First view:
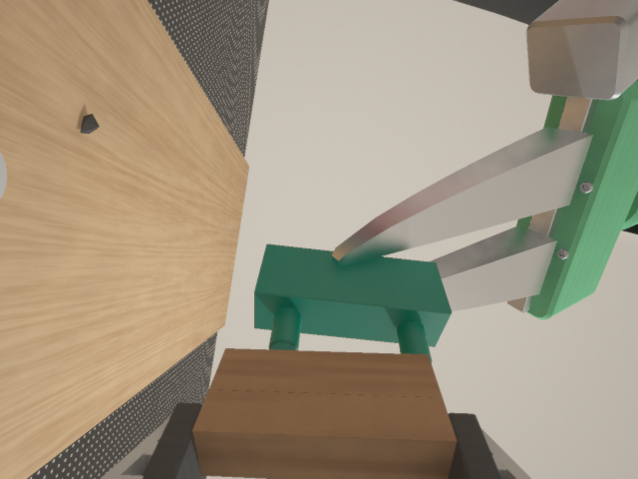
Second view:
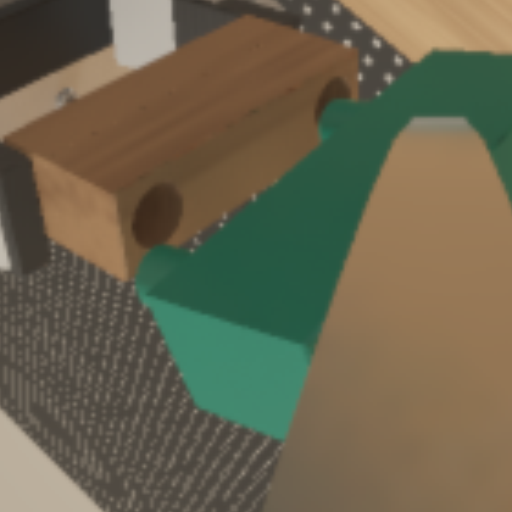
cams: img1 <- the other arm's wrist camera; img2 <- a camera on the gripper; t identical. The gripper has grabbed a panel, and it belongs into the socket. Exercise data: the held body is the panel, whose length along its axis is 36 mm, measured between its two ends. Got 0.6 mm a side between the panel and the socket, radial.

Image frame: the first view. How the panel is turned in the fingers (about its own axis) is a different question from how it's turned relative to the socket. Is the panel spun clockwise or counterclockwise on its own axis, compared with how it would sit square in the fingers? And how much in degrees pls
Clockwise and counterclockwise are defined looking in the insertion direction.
Counterclockwise, 6°

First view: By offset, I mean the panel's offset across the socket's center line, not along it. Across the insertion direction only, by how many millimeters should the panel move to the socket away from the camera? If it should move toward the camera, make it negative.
-0.9 mm

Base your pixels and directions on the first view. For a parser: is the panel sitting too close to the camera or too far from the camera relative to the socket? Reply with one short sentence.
It is too far from the camera.

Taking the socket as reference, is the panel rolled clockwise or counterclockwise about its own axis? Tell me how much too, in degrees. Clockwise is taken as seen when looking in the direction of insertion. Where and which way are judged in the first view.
Counterclockwise, 6°

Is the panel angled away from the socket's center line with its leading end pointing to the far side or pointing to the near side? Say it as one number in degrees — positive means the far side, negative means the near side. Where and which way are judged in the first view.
13

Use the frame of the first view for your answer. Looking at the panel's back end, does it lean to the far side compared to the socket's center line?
No

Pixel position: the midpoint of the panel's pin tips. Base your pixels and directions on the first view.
(350, 357)

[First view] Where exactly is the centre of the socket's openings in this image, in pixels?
(325, 371)

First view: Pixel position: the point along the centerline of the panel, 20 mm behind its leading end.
(349, 303)

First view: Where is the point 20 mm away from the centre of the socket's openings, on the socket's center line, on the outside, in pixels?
(327, 323)

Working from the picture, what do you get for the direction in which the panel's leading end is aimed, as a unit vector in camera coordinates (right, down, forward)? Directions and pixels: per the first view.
[-0.04, 0.60, -0.80]

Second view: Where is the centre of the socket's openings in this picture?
(253, 155)

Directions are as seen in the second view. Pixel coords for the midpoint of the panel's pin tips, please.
(252, 195)

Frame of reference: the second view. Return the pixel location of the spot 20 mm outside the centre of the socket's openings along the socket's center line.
(366, 202)

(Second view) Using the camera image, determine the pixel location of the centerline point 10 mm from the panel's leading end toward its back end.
(308, 205)

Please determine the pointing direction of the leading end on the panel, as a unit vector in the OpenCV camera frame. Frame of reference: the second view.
[-0.83, -0.11, 0.55]

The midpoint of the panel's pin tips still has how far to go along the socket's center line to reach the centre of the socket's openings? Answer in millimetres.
6.0 mm

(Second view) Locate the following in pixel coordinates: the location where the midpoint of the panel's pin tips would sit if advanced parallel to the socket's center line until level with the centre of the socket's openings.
(220, 180)

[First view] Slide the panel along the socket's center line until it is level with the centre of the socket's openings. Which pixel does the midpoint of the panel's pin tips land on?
(351, 373)

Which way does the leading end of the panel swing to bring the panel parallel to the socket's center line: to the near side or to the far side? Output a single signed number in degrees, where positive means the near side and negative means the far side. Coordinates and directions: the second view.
8
